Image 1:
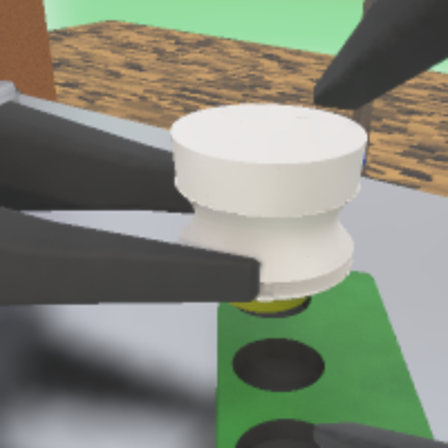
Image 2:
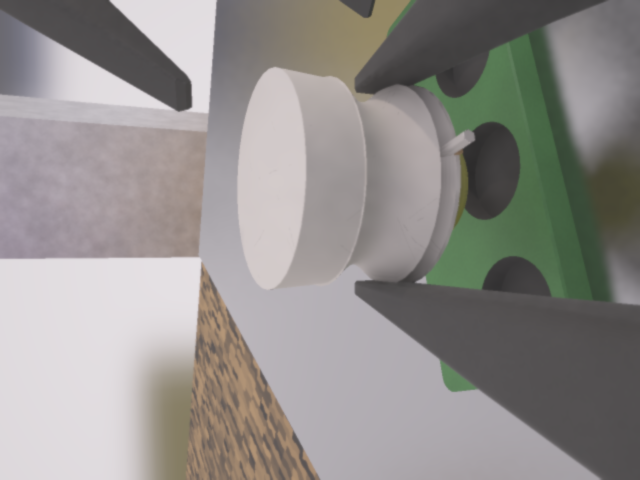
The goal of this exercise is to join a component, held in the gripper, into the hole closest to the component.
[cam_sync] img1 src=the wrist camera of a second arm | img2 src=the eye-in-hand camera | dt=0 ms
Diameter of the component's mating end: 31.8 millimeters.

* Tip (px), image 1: [264, 289]
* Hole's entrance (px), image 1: [278, 363]
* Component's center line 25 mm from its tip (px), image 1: [266, 221]
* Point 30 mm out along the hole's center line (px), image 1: [281, 288]
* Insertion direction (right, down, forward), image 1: [-0.03, 0.84, 0.55]
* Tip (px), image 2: [436, 188]
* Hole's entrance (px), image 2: [485, 171]
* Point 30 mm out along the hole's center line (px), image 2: [407, 166]
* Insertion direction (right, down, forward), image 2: [0.92, 0.00, 0.39]
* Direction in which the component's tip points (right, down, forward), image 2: [0.92, 0.00, 0.39]
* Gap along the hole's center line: 24.3 mm
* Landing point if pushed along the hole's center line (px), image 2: [501, 191]
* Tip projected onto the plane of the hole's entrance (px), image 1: [262, 348]
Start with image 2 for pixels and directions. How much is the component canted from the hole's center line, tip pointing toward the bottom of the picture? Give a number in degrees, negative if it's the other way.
0
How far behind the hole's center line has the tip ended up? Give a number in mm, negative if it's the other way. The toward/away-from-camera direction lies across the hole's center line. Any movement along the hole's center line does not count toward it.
-8.4
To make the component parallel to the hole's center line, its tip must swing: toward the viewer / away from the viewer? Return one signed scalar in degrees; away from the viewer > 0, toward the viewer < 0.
0
